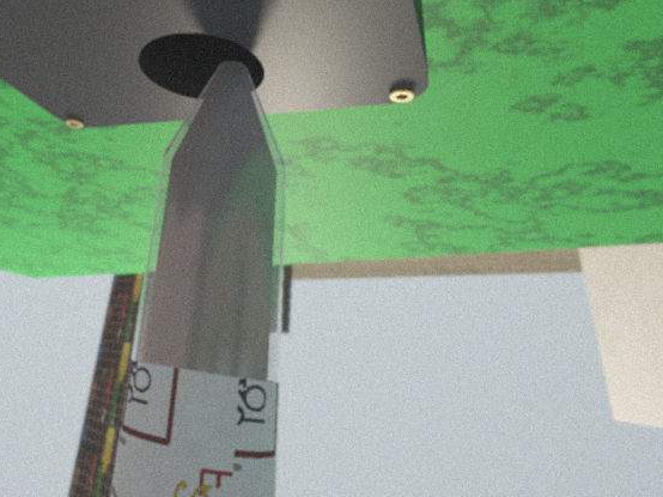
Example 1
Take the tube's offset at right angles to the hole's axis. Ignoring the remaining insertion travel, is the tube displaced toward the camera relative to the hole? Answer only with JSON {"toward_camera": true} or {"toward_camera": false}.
{"toward_camera": true}

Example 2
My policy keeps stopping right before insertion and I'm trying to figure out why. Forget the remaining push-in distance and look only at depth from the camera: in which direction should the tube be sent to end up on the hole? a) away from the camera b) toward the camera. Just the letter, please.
a

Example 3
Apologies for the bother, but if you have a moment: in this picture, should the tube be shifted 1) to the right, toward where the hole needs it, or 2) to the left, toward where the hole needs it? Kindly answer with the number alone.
2

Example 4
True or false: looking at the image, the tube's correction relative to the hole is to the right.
False
